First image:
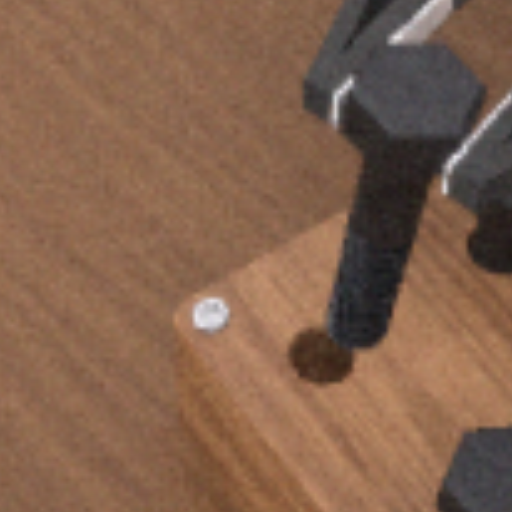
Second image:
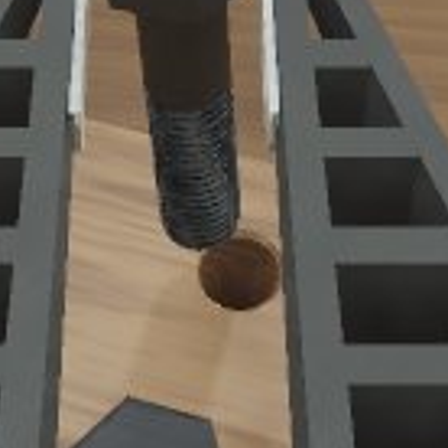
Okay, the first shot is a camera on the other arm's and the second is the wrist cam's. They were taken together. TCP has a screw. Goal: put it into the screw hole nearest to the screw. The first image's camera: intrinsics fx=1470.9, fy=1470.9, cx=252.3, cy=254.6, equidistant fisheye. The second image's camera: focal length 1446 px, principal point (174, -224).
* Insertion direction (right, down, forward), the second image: [0.01, 0.76, 0.64]
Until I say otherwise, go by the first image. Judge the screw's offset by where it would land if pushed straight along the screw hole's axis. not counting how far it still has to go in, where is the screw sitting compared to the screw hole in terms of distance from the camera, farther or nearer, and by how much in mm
nearer, 2 mm
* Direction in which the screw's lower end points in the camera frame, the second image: [0.06, 0.74, 0.67]
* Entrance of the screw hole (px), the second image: (238, 269)
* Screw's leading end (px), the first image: (355, 325)
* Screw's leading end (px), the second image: (200, 216)
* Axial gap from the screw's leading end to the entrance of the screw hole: 1.3 cm
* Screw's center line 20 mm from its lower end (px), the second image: (191, 120)
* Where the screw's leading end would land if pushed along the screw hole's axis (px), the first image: (349, 368)
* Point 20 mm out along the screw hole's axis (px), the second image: (241, 177)
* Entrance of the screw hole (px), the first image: (323, 354)
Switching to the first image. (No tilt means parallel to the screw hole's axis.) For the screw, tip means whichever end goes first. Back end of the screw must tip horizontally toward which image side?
Left
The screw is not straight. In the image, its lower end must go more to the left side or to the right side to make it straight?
right
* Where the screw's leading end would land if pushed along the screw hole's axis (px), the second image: (200, 274)
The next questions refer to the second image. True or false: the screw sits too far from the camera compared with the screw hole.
False
